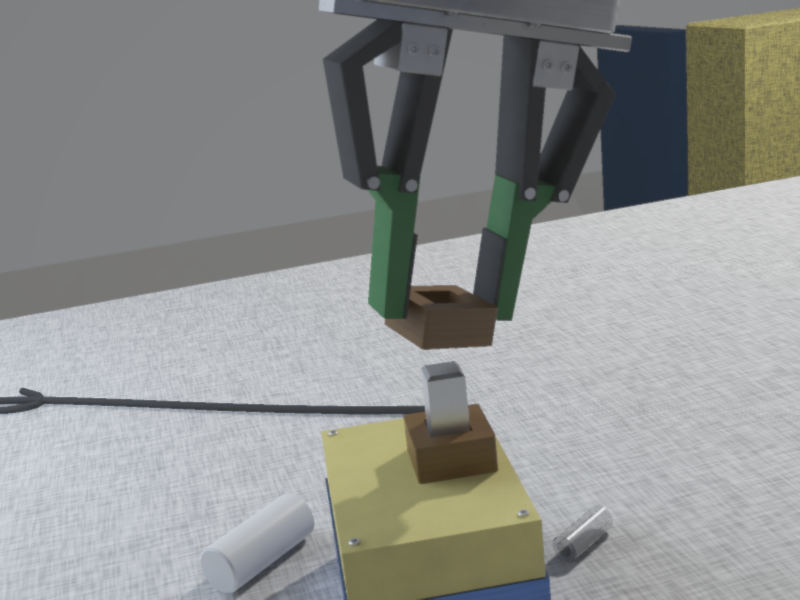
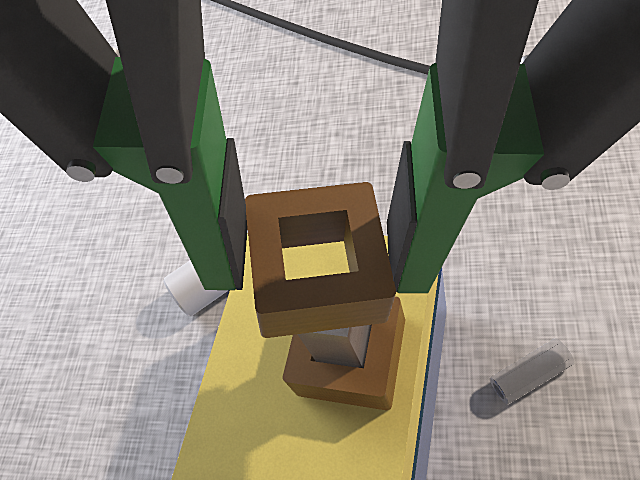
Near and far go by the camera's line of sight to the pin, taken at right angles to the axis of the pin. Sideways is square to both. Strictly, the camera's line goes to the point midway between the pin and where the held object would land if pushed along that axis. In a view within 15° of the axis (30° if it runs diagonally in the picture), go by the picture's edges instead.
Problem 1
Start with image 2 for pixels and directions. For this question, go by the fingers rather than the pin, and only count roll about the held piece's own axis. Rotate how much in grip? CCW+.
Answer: -9°

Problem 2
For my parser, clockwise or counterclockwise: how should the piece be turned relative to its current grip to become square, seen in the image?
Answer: clockwise

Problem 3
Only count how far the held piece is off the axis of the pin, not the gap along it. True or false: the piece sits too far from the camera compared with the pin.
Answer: True

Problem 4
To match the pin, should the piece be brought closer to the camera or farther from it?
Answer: Closer

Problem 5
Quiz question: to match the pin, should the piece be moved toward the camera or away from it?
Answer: Toward it

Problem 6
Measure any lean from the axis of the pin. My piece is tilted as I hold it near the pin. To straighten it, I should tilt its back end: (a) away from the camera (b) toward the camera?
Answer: a

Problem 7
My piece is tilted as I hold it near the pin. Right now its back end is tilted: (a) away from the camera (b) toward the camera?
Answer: b

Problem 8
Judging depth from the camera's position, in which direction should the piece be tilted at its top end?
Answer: Away from the camera's position

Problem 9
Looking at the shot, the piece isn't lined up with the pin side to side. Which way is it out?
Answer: Right

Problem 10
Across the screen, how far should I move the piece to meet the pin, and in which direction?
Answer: 2 mm to the left

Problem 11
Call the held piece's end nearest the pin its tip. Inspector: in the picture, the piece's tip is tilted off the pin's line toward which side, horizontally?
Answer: Left

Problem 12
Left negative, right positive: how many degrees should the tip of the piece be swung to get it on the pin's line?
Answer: 12°

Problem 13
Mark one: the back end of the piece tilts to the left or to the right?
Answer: right

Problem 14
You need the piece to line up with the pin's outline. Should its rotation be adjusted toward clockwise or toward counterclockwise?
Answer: It should be adjusted toward clockwise.

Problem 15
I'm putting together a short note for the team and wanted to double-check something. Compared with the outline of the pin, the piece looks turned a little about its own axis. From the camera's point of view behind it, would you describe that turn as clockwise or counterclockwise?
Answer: Counterclockwise

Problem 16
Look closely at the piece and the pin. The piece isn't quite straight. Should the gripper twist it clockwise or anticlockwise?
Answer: clockwise
